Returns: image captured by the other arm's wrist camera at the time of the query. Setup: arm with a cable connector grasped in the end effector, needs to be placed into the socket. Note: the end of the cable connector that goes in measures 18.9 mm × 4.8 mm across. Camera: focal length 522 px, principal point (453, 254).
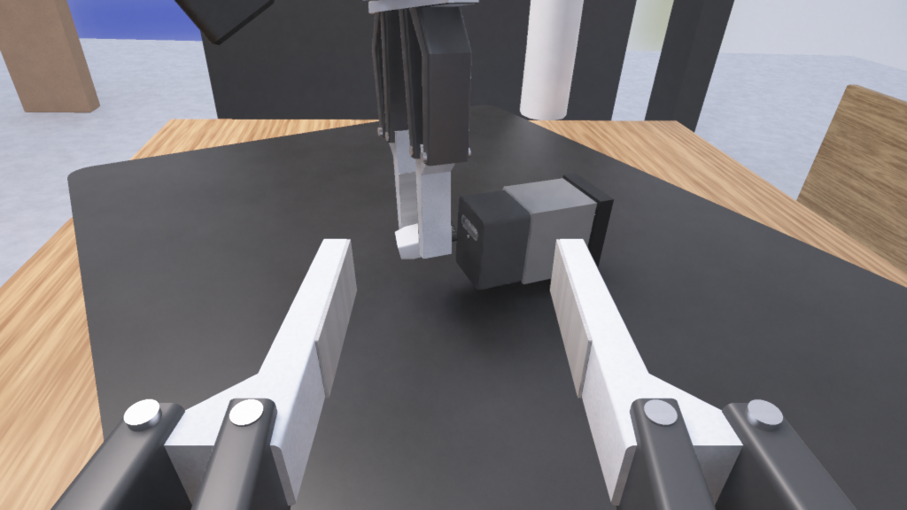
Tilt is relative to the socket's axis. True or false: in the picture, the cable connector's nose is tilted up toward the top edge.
True
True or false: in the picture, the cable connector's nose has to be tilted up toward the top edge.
False
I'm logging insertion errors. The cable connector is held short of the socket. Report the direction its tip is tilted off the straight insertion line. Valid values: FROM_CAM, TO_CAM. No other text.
TO_CAM
